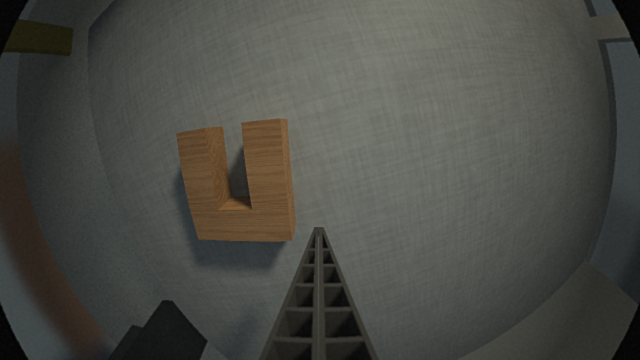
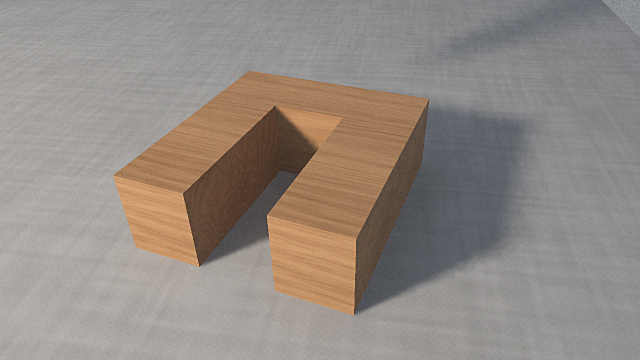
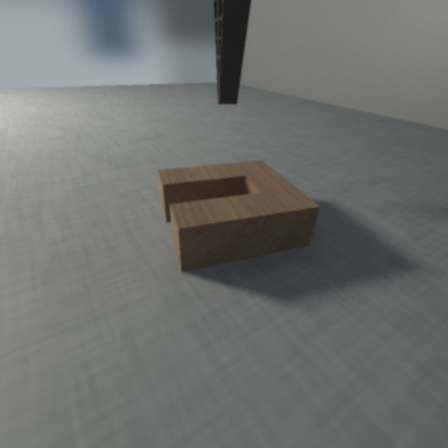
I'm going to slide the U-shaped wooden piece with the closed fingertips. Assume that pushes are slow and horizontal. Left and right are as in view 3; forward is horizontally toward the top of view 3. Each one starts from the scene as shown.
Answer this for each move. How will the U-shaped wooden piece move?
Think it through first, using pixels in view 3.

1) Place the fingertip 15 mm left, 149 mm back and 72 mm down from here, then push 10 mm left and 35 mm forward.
Center of mass: (234, 205)
Path: (197, 282) to (188, 245)
Looking along the push, its line passes 44 mm left of the center of mass.
Pushing on the left turns it clockwise.
Answer: It slides, and turns clockwise by about 10° (seen from above).

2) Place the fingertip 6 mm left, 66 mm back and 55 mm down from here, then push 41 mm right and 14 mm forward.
Center of mass: (234, 205)
Path: (218, 191) to (266, 185)
Looking along the push, its line passes 9 mm left of the center of mass.
Pushing on the left turns it clockwise.
Answer: It slides, and turns clockwise by about 5° (seen from above).
